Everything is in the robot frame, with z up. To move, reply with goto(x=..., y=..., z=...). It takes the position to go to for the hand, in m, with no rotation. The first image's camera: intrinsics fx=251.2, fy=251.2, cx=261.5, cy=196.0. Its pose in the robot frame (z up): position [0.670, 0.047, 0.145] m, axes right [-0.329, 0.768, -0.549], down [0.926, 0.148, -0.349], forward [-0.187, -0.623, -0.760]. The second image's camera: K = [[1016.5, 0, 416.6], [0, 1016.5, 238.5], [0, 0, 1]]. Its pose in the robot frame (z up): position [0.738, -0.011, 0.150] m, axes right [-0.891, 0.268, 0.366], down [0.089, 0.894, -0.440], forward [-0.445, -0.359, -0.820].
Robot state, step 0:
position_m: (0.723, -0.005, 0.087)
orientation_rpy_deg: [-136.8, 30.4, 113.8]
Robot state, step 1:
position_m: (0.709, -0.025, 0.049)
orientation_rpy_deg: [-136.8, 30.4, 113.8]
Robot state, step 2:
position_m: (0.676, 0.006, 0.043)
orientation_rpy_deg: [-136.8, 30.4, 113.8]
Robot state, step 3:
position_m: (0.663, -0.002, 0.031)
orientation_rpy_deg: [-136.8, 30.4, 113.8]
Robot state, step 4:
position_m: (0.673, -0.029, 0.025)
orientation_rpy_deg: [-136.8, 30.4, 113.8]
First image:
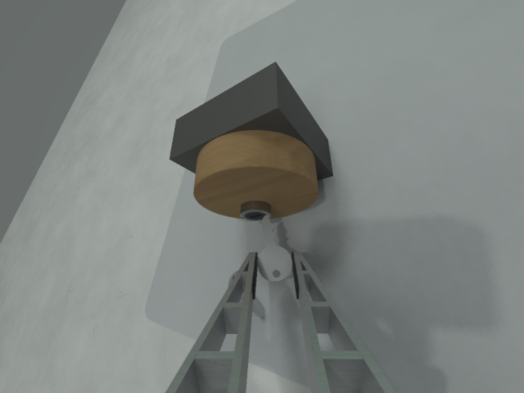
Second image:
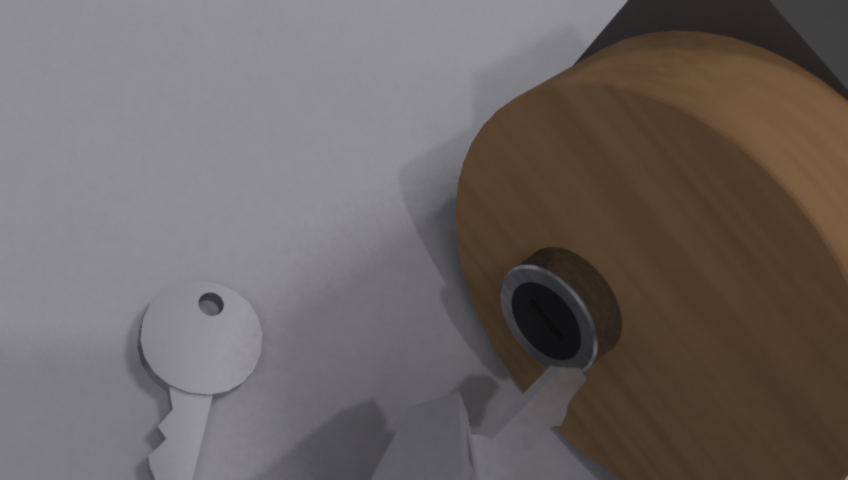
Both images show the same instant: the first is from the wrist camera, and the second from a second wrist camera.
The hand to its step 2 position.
goto(x=0.676, y=0.006, z=0.043)
